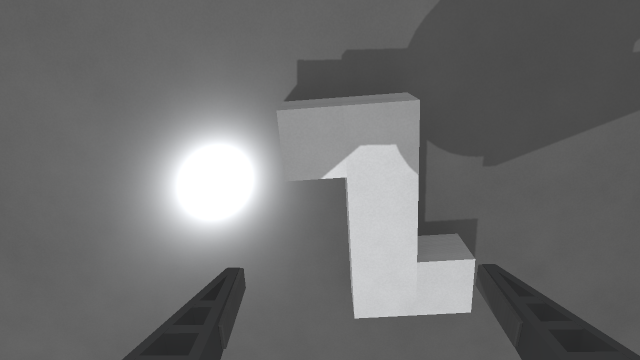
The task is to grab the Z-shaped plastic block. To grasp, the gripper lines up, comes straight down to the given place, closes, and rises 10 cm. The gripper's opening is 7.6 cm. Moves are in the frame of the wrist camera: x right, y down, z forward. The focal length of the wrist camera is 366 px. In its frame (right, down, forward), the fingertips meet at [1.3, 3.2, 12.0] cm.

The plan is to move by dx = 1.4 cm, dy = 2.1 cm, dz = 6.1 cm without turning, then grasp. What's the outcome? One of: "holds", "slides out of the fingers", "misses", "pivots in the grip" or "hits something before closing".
hits something before closing
